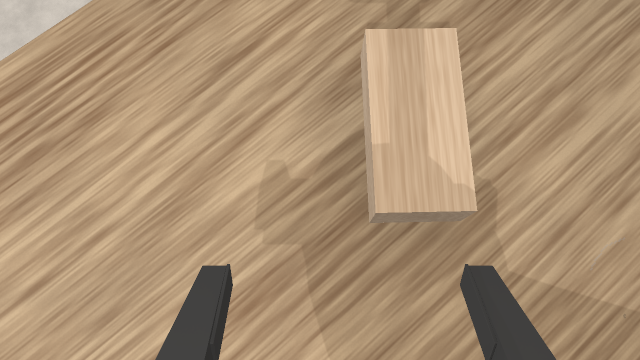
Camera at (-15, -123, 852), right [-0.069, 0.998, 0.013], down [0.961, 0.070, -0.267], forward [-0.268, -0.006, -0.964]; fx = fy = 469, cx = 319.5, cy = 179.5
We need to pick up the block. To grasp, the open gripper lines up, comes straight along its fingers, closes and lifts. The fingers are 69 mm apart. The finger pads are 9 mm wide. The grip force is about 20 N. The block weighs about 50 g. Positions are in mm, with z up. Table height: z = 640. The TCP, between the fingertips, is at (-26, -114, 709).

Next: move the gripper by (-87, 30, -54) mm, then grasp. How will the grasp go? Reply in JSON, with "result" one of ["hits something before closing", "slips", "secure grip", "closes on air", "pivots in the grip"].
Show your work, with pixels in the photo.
Open fingertips: (338, 95) and (488, 95)
Their height above the table: 15 mm
Way in: clear.
The fingers overlap it by 18 mm from their tips.
Width at the pads: 41 mm
Once gripped, the pads press on it head-on.
Weight: about 50 g
Center of mass: (412, 125)
The pads can hold that.
Answer: {"result": "secure grip"}

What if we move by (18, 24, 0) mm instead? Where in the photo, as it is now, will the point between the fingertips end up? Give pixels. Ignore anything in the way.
(426, 343)

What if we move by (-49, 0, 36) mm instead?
(367, 68)

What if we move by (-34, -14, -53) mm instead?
(309, 199)

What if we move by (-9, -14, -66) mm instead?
(306, 261)

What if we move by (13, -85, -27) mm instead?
(96, 300)

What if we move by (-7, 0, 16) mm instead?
(352, 245)

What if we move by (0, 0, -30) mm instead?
(341, 280)

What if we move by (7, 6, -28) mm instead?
(356, 301)
